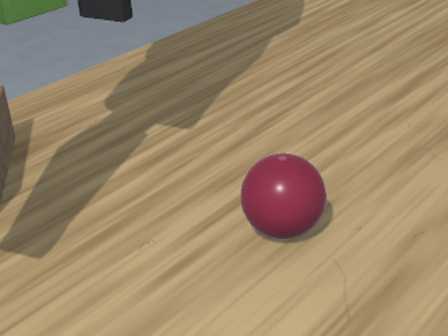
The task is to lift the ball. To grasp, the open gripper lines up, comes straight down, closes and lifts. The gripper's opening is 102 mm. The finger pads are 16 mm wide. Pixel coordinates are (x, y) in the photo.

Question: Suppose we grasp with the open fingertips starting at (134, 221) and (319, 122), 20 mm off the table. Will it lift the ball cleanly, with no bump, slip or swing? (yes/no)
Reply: no
